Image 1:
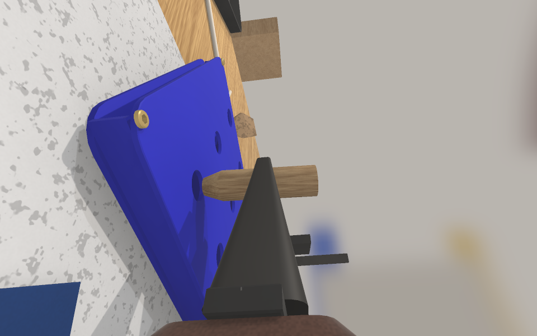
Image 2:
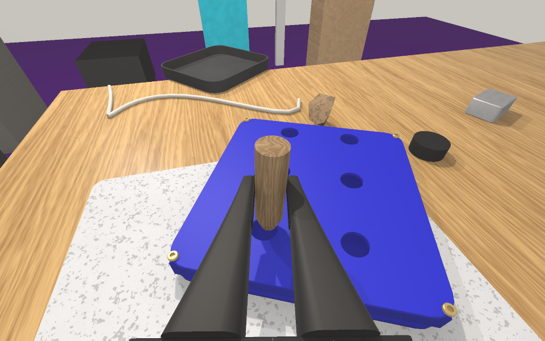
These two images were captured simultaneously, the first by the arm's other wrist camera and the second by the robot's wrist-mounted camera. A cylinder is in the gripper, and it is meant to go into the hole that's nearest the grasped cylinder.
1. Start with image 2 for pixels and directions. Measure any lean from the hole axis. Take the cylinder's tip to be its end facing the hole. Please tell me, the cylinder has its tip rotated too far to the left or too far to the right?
Too far to the left.
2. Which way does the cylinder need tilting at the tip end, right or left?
Right
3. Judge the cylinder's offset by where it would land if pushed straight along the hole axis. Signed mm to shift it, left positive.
3 mm
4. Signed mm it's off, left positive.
-3 mm
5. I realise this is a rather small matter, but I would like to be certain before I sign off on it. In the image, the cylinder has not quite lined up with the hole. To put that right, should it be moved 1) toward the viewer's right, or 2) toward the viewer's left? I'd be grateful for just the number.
2
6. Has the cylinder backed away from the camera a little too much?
Yes
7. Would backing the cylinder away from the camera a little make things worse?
Yes
